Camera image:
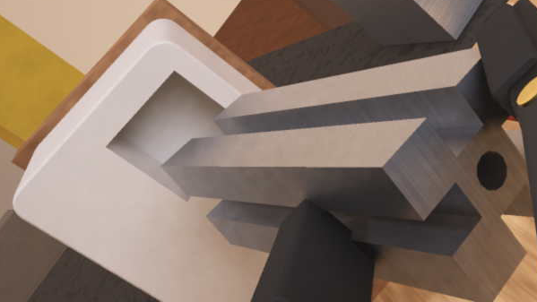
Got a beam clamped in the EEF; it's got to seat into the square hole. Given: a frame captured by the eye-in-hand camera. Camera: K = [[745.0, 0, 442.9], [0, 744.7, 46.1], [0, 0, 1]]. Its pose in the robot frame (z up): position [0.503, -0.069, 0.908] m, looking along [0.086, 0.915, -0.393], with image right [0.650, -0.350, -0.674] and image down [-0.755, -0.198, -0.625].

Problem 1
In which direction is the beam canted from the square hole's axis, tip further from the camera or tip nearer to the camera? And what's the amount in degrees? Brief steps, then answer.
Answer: Tip at [236, 168]
50 mm back along its center line: [314, 169]
If it were straight, that would be at [257, 244]
The difference has a component of 52.6 px nearer to the camera
At about 4.01 px/mm, that's 52.6 / 4.01 = 13.1 mm
Its tail end leans asin(13.1 / 50) = 15° that way, so its tip points further from the camera
Final answer: further, 15°
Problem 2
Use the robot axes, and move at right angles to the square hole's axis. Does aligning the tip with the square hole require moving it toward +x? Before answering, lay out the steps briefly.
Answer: Move to the right ≈ -13.8 mm, along [0.76, 0.00, -0.65]
Move further from the camera ≈ -4.3 mm, along [-0.65, 0.00, -0.76]
x: -13.8 × 0.76 + -4.3 × -0.65 = -7.7 mm
Final answer: no
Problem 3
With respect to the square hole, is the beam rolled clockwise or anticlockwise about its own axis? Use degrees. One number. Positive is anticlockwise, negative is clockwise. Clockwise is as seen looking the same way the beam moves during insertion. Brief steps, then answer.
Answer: Across its tip, its midline runs from [202, 129] to [268, 205]
Matched to the square hole, that would run from [194, 138] to [275, 196]
So it's rolled about 13° clockwise
Final answer: -13
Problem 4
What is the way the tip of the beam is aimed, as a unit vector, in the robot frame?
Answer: [-0.41, 0.91, 0.00]
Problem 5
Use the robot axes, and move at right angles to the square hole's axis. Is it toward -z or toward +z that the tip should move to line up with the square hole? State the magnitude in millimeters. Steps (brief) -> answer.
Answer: Move to the right ≈ -13.8 mm, along [0.76, 0.00, -0.65]
Move further from the camera ≈ -4.3 mm, along [-0.65, 0.00, -0.76]
z: -13.8 × -0.65 + -4.3 × -0.76 = 12.2 mm
Final answer: +z, 12.2 mm
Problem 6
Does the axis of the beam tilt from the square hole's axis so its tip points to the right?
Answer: no
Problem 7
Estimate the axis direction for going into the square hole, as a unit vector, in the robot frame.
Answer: [0.00, 1.00, 0.00]
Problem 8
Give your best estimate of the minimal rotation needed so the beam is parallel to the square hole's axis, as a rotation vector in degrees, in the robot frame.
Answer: [0, 0, -24]
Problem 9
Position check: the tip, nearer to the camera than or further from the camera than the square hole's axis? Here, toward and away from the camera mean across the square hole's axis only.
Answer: further
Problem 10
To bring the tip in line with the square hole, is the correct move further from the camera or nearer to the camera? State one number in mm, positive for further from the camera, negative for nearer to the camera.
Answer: -4.3
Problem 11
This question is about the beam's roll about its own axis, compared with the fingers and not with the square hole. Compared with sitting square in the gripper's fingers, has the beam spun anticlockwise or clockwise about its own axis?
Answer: clockwise
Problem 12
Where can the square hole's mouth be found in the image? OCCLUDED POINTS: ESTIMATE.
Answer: [180, 137]
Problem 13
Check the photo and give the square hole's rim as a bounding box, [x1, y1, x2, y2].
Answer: [105, 70, 251, 201]
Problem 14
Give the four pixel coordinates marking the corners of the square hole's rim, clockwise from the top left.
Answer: [174, 70], [251, 128], [187, 201], [105, 146]
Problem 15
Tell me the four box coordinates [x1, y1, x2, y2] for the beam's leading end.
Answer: [160, 94, 303, 244]
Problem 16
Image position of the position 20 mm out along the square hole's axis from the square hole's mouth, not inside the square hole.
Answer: [182, 159]
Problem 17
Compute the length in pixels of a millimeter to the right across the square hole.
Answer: 3.4
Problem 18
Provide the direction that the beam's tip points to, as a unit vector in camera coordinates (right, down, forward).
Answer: [-0.59, 0.13, 0.80]
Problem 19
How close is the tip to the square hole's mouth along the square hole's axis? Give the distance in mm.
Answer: 25.0 mm
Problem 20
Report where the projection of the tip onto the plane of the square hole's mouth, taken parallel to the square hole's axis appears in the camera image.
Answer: [228, 140]
